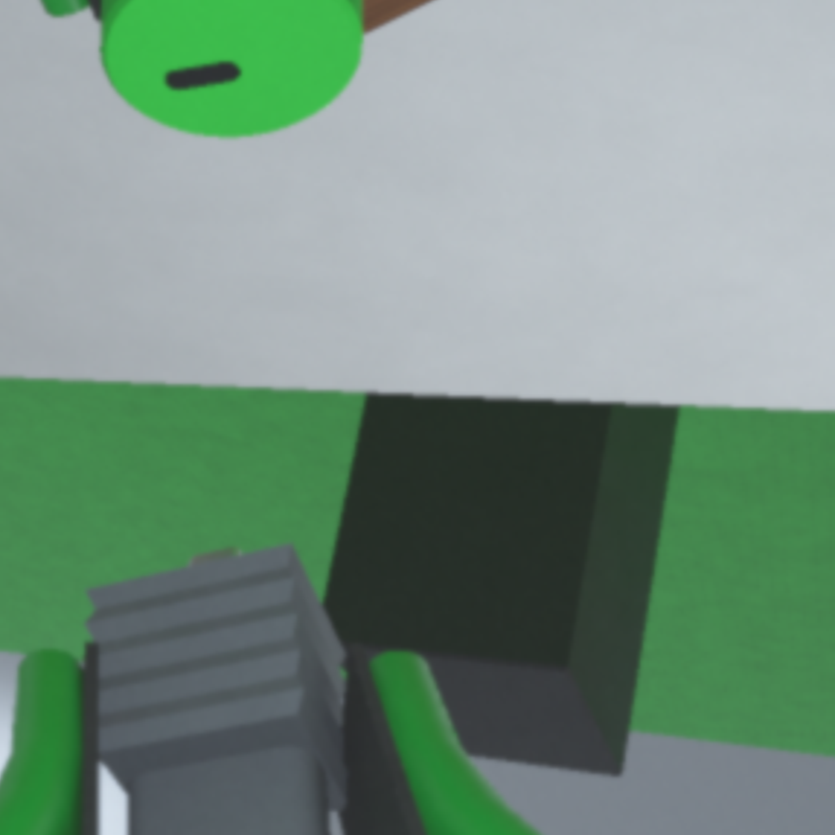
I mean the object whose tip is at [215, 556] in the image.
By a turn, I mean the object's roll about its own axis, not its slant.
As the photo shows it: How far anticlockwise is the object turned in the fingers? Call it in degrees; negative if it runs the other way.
22
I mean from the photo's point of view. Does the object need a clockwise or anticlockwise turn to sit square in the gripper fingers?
Clockwise
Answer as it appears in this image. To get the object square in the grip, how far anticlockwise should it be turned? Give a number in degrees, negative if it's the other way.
-22
